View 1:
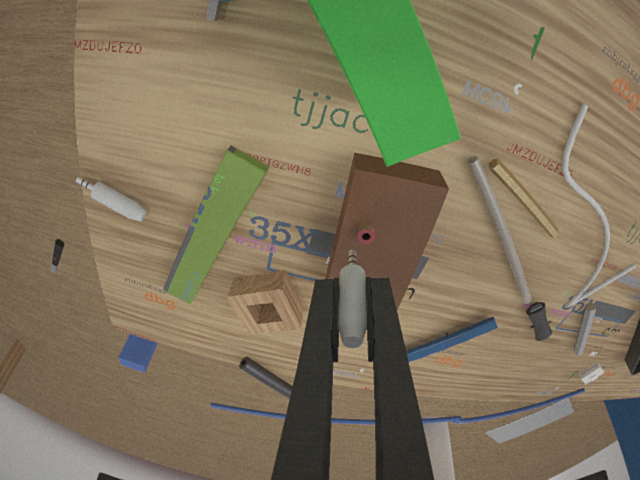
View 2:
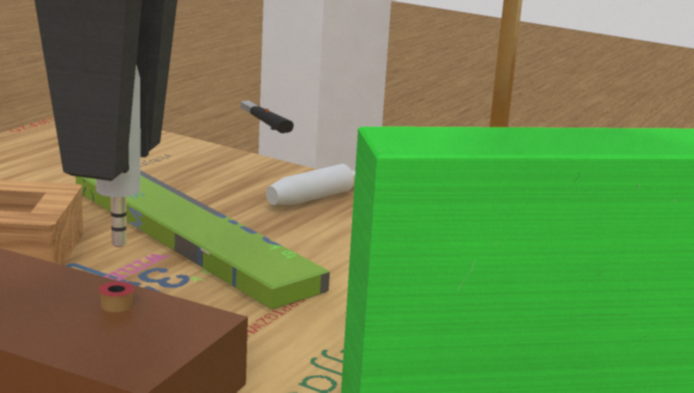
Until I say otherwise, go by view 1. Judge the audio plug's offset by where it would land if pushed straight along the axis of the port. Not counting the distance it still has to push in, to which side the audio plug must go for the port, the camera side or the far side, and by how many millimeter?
To the camera side, 2 mm.
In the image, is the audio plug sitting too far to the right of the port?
No
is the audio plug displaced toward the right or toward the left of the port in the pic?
toward the left
